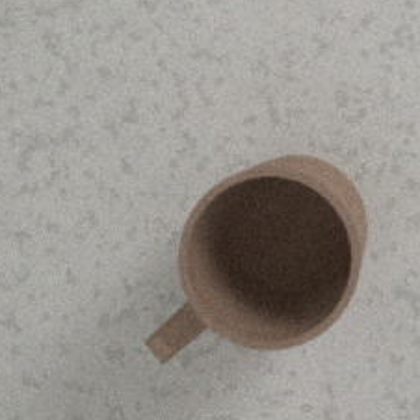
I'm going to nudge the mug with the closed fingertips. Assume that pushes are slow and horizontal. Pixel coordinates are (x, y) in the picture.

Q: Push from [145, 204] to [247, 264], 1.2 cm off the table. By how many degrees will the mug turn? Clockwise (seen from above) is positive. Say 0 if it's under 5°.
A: -25
